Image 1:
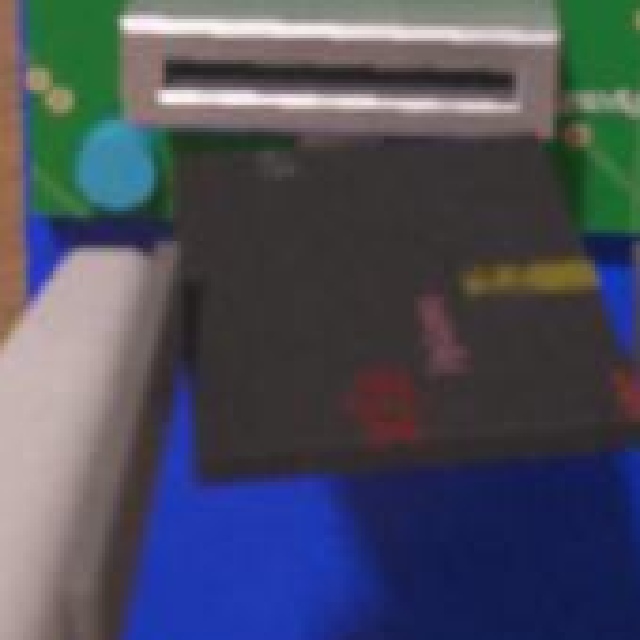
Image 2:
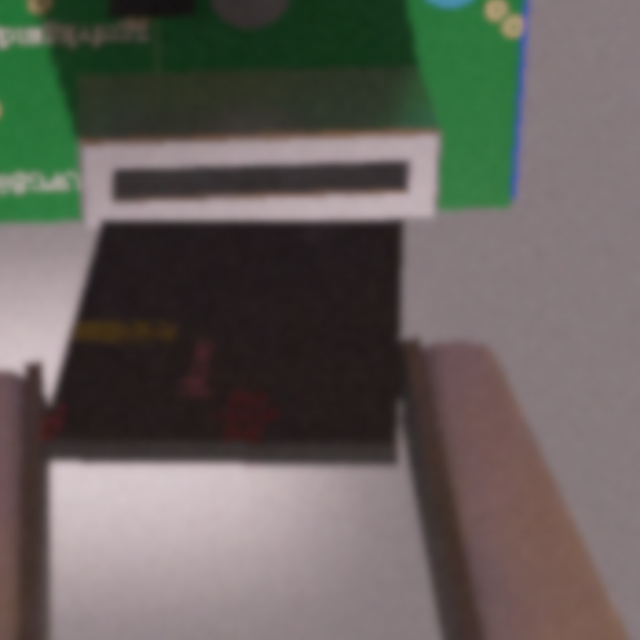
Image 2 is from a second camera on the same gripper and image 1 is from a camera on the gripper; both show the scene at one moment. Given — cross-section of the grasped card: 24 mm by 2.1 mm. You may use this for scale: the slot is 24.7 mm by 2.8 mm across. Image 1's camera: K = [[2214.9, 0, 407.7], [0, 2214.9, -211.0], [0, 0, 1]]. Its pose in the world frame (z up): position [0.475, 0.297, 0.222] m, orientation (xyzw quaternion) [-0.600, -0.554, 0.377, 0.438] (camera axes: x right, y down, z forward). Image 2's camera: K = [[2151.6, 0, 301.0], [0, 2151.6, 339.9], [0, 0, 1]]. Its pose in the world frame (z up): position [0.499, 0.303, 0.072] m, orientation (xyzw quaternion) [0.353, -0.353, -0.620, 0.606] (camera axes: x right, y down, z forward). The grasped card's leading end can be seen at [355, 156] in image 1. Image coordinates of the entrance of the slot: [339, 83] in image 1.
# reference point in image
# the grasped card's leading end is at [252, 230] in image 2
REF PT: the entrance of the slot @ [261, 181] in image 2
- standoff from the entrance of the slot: 10 mm
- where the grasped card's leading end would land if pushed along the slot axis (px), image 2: [244, 177]
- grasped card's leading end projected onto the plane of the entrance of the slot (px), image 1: [359, 88]
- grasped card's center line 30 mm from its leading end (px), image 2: [220, 437]
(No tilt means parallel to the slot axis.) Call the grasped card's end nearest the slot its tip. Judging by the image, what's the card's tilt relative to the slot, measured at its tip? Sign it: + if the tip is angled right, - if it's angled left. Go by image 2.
8°
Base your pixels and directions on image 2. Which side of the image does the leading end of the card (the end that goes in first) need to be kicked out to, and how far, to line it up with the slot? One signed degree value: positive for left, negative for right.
8°
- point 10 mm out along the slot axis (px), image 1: [334, 153]
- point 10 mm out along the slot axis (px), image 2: [270, 236]
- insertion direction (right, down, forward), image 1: [0.00, -0.33, 0.94]
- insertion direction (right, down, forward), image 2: [-0.09, -0.50, 0.86]
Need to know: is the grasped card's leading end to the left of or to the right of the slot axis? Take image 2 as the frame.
left
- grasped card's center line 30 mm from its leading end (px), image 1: [421, 430]
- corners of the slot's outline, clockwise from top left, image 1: [161, 59], [518, 71], [516, 106], [161, 95]
